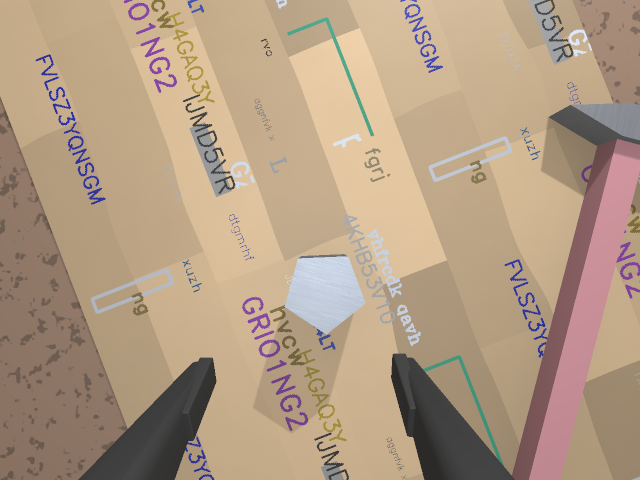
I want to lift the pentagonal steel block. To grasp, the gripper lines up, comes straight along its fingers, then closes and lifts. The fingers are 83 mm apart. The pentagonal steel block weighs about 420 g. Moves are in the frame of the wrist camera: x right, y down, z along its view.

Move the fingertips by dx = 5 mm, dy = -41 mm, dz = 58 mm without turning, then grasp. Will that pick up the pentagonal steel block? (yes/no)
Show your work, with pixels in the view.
Open fingertips: (250, 271) and (381, 269)
Their height above the table: 20 mm
Way in: clear.
The fingers overlap it by 20 mm from their tips.
Width at the pads: 43 mm
Once gripped, the pads press on it about 20° from head-on.
Weight: about 420 g
Center of mass: (324, 287)
The pads can hold that.
Answer: yes

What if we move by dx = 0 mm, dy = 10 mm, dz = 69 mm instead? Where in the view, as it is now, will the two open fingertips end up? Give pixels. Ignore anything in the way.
(246, 345) and (370, 343)

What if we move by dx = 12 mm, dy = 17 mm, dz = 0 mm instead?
(240, 404) and (416, 401)

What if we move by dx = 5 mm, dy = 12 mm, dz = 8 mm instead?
(230, 388) and (398, 385)

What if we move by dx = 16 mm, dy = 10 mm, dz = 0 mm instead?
(248, 390) and (425, 386)

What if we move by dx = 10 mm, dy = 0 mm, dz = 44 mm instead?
(253, 342) and (392, 339)

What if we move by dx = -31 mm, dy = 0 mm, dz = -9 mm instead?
(139, 377) and (326, 373)
